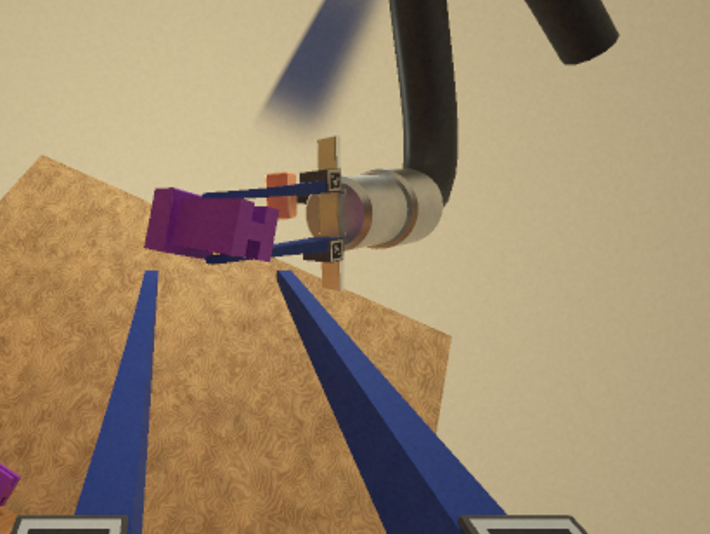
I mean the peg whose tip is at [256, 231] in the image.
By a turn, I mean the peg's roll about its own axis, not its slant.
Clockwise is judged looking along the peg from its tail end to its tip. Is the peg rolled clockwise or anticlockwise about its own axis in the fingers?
anticlockwise

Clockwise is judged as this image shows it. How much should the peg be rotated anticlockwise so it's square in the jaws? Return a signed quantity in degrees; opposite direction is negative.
16

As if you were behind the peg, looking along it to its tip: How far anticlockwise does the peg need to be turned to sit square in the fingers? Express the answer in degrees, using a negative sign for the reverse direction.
-16
